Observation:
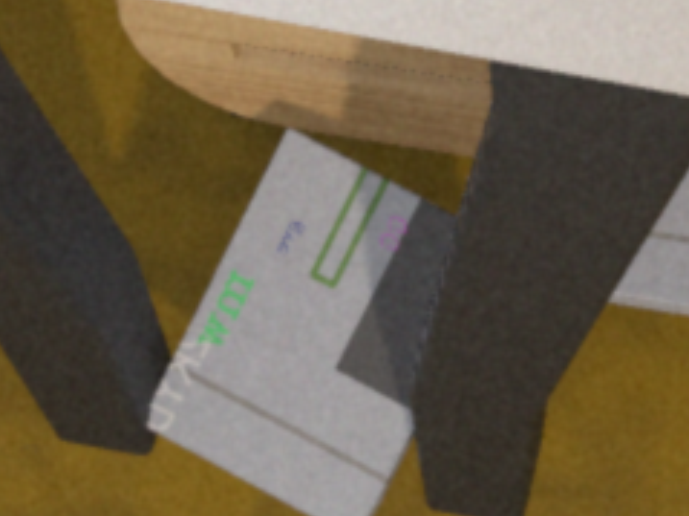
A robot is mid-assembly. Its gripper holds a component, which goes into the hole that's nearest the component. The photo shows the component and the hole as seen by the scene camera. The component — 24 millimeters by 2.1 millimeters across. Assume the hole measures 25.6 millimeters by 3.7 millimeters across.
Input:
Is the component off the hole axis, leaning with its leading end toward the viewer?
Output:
yes
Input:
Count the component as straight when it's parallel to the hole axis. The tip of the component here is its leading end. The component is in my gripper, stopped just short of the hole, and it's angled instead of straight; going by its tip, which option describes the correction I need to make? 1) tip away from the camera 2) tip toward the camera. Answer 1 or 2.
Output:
1
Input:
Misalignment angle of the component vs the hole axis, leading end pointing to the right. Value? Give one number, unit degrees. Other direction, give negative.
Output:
12
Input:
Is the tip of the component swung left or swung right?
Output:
It's swung right.
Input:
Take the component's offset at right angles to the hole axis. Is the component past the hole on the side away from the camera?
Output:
Yes
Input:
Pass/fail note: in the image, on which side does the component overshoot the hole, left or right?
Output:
Right
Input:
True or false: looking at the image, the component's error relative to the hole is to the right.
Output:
True
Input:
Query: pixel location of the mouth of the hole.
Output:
[363, 73]
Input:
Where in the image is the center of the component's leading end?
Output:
[400, 186]
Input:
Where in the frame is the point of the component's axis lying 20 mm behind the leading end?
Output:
[306, 372]
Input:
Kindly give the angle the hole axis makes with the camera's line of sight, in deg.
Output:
60
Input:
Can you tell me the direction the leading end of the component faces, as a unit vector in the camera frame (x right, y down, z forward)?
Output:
[0.47, -0.88, -0.12]
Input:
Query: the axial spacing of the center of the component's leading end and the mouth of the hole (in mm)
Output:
8.2
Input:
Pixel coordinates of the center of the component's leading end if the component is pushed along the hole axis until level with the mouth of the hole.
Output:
[419, 113]
